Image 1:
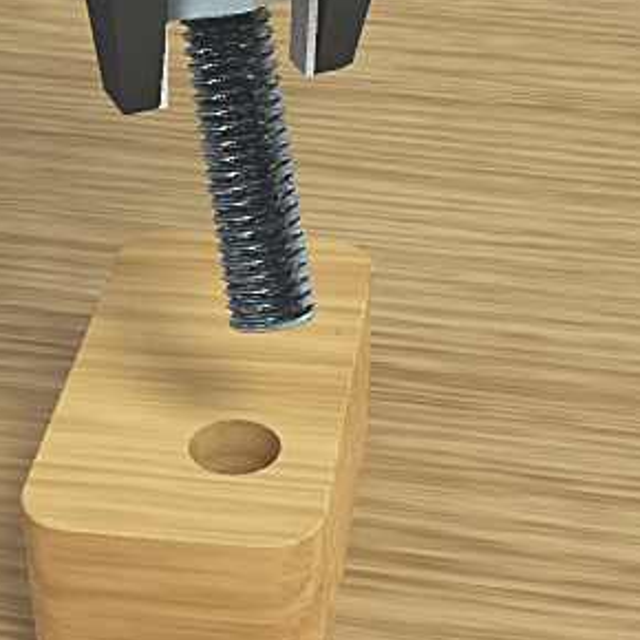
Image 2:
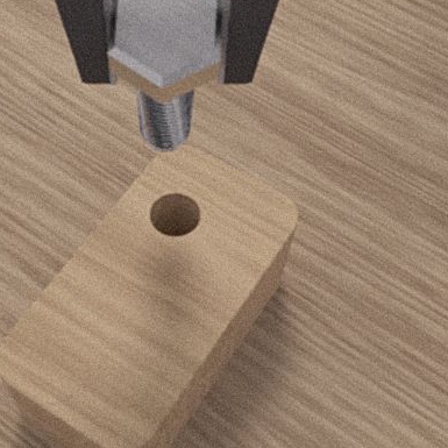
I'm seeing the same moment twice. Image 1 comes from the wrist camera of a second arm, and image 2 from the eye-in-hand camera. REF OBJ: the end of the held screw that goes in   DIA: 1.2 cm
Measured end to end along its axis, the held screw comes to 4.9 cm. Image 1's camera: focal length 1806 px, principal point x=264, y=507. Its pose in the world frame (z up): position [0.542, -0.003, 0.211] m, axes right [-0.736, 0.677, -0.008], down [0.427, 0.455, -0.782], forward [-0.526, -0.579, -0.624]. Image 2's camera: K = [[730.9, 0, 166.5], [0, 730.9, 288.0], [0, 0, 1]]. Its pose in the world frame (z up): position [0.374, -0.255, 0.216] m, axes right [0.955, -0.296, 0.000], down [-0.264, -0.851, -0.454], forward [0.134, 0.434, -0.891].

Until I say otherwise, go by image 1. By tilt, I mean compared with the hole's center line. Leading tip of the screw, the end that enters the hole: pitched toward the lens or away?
Toward the lens
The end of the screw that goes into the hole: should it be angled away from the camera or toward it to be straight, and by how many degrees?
Away from the camera, 17°
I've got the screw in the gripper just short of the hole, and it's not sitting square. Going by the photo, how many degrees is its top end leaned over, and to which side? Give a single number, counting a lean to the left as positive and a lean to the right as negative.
8°
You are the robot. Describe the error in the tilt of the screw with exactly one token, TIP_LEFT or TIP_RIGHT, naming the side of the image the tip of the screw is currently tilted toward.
TIP_RIGHT
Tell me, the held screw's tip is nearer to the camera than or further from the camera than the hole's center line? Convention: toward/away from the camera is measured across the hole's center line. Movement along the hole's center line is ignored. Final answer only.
nearer
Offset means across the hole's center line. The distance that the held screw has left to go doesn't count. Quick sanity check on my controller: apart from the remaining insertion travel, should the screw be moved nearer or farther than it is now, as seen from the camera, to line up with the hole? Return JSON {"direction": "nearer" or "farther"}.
{"direction": "farther"}
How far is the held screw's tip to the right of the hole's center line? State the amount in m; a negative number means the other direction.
0.0055
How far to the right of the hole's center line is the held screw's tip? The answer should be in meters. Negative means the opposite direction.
0.0055
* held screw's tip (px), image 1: x=273, y=320
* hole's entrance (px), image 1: x=234, y=446
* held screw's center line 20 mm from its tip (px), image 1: x=249, y=169
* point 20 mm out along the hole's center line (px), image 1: x=232, y=328
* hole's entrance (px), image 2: x=175, y=214
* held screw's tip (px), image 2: x=164, y=127
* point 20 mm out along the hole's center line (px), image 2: x=175, y=167
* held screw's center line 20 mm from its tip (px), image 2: x=165, y=92
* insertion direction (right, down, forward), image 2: [0.00, 0.45, 0.89]
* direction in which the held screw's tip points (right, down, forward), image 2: [-0.01, 0.14, 0.99]
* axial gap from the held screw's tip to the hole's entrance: 0.0249 m
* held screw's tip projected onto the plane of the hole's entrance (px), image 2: x=165, y=189
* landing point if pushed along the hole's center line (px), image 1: x=274, y=471
